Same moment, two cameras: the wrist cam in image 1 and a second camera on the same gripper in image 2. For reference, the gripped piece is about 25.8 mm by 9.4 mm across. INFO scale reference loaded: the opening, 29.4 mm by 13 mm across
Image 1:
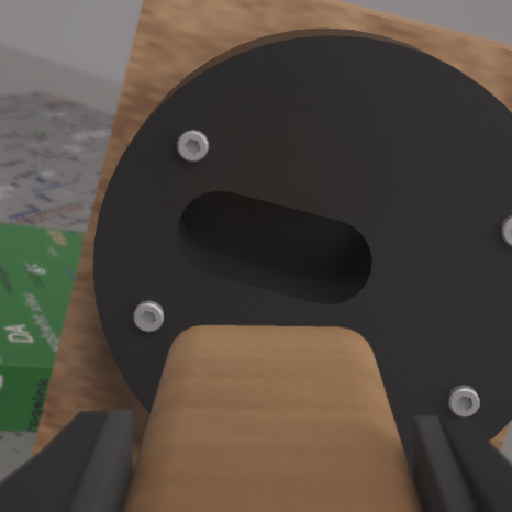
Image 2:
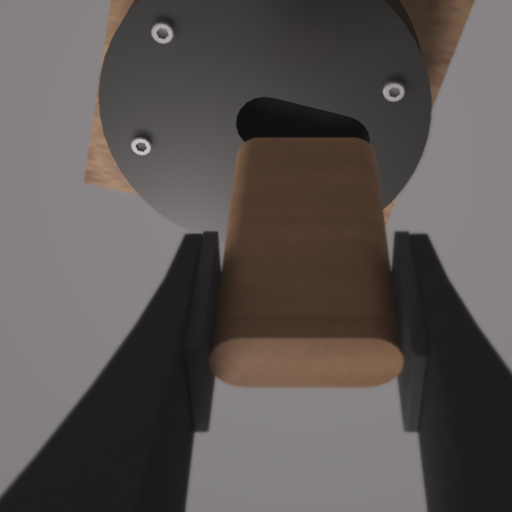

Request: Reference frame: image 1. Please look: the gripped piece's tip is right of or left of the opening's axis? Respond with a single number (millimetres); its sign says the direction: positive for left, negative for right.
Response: +1.2
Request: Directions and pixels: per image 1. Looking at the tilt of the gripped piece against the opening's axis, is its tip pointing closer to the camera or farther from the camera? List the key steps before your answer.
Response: If it were straight, the gripped piece would be seen about 23° from end-on
It's seen about 20° from end-on
Its rear end leans 23 - 20 = 3° closer to the camera, so its tip points farther from the camera
=> Farther
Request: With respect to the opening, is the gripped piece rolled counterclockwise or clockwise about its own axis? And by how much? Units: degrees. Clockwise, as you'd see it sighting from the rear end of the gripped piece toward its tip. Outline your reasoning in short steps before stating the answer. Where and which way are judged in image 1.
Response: Across its tip, its midline runs from [169, 361] to [373, 364]
Matched to the opening, that would run from [172, 335] to [369, 390]
So it's rolled about 15° counterclockwise
=> 15° counterclockwise
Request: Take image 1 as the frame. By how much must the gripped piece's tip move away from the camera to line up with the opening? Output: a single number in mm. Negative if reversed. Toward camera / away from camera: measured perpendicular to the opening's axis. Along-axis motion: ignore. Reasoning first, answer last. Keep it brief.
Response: Image 1: tip at [270, 363], opening at [274, 248]
Image 2: tip at [306, 159], opening at [303, 133]
Let g be the gap along the axis, d the offset away from image 1's camera, and s the offset to the right in image 1
s ≈ -1.2 mm
In image 1 it looks 14.1 mm out along the axis: 0.29 g + 0.96 d + 0.01 s = 14.1
In image 2 it looks 4.7 mm out along the axis: 0.48 g - 0.88 d + 0.06 s = 4.7
Solving: g = 23.7 mm, d = 7.5 mm
=> -7.5
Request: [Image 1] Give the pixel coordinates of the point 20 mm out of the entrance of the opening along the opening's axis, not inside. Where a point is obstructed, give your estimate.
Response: [277, 294]
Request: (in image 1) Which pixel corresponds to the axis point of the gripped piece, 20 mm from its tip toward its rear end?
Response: [270, 432]
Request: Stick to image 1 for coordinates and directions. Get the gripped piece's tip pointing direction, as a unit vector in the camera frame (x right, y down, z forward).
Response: [0.08, -0.08, 0.99]
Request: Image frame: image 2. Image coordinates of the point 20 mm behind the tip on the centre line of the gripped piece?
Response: [306, 226]
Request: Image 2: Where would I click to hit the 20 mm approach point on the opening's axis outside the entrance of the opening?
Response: [301, 182]
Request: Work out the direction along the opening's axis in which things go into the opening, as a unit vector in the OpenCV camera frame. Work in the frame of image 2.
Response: [0.01, -0.51, 0.86]
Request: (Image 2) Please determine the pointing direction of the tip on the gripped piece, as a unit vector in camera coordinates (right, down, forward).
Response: [0.00, -0.56, 0.83]
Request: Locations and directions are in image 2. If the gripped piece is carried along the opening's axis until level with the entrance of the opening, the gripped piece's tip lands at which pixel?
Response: [307, 101]
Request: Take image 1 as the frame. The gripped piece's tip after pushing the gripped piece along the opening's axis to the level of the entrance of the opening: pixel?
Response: [268, 297]
